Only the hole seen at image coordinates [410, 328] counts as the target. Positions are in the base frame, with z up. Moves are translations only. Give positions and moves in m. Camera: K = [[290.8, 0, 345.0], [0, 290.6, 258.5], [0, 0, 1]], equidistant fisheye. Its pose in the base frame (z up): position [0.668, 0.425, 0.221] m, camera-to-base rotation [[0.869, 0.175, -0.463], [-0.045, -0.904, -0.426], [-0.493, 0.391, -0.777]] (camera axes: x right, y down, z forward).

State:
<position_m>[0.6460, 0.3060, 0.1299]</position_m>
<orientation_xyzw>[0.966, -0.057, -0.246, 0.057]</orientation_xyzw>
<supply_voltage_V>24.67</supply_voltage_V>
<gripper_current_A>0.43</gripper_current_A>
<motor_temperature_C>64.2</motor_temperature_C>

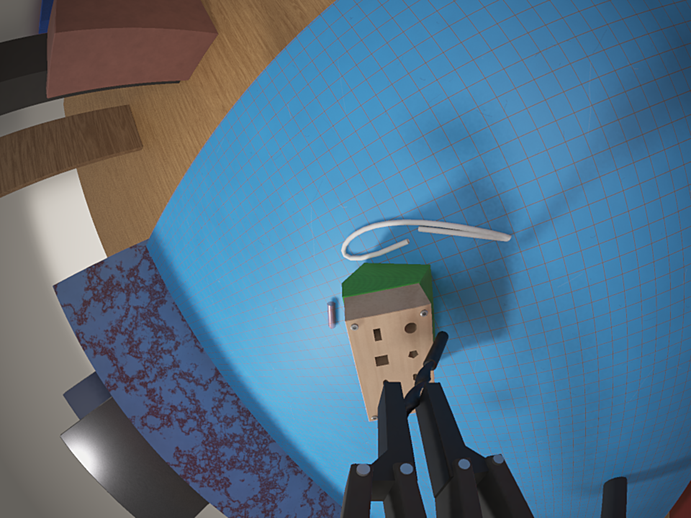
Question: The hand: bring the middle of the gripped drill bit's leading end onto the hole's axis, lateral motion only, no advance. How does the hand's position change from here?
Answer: [-0.0203, 0.0075, 0.0115]
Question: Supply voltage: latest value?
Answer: 24.67 V
